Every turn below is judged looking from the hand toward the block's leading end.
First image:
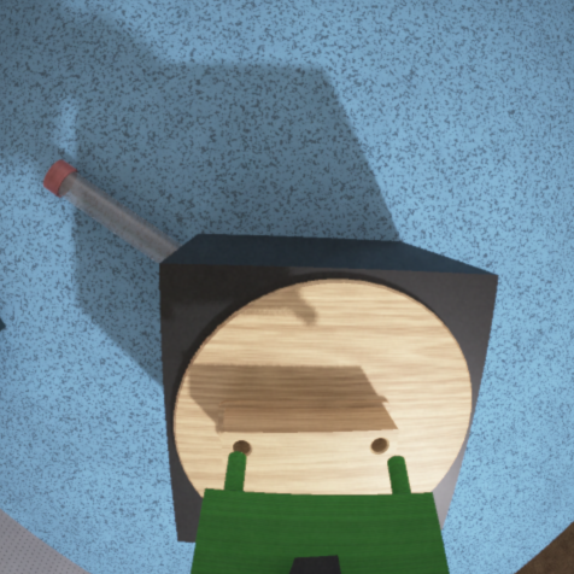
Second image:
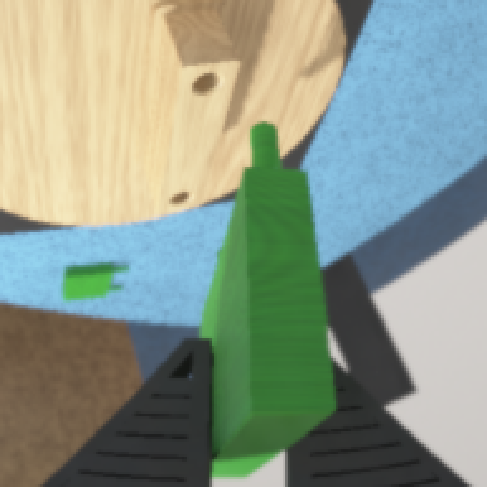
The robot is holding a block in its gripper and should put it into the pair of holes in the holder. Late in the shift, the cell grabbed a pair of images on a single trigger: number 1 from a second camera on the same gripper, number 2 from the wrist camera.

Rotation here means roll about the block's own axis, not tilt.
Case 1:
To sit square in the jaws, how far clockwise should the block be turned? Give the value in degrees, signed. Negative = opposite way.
-11
